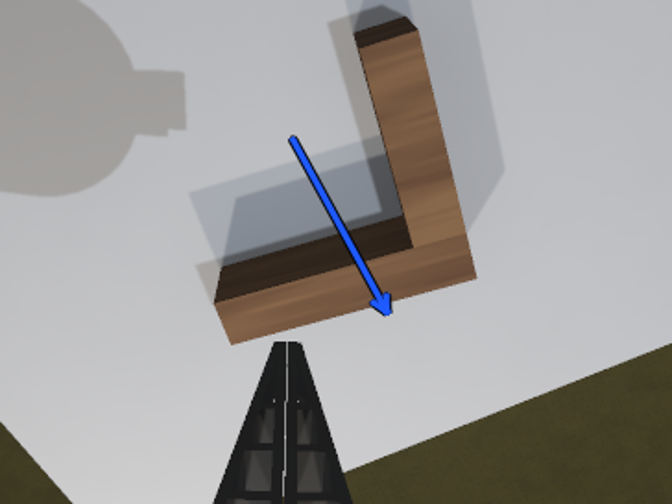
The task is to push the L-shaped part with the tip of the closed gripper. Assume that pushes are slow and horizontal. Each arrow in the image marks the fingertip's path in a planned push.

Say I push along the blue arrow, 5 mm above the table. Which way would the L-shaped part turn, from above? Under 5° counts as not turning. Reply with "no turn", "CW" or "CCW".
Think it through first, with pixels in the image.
The push goes from (292, 139) to (387, 312).
In the image, it goes mostly down.
The center of mass is at (369, 215). Projected to the push's height, it's at (367, 204).
The push's line passes left of the center of mass.
Pushing down, left of the center of mass, turns it counterclockwise.
Answer: CCW
